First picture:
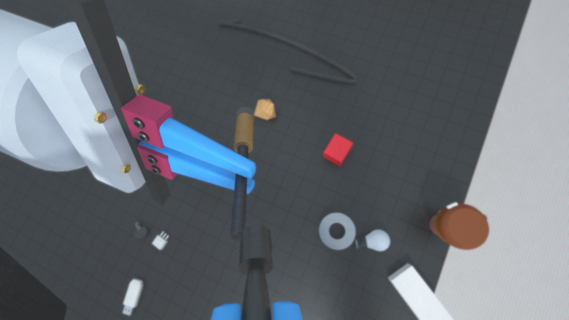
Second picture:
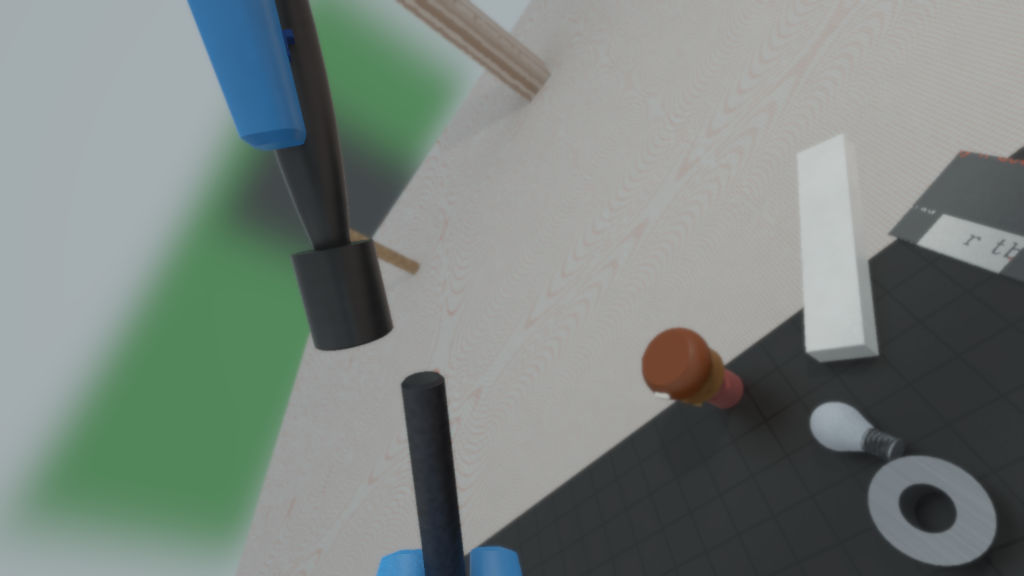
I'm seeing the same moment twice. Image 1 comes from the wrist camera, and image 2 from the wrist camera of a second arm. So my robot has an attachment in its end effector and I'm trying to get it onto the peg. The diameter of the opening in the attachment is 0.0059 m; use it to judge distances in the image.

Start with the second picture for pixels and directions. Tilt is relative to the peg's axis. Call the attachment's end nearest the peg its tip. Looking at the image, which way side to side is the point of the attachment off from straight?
Right
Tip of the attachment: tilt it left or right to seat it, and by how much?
Left by 5°
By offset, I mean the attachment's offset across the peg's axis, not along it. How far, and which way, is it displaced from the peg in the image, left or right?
8 mm left
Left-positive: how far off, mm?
8 mm
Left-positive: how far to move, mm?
-8 mm
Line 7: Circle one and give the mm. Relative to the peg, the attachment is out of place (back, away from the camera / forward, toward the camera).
Back, away from the camera, 8 mm
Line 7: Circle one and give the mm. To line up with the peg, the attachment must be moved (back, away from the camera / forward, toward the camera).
Forward, toward the camera, 8 mm
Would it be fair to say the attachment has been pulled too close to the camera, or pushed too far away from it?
pushed
